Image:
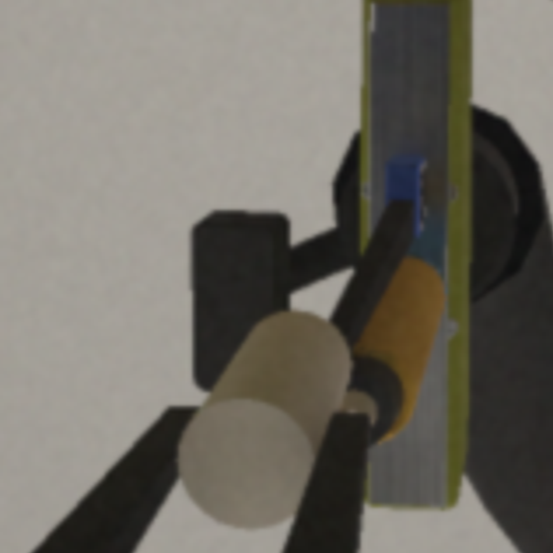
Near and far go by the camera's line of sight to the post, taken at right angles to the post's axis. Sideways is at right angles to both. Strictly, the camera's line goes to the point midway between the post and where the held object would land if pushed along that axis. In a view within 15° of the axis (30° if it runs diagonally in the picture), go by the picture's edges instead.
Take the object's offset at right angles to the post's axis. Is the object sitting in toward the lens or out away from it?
in
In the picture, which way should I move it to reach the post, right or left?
right
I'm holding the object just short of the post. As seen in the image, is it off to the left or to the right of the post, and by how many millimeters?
To the left, 11.3 mm
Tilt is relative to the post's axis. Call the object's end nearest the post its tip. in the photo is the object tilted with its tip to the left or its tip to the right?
left
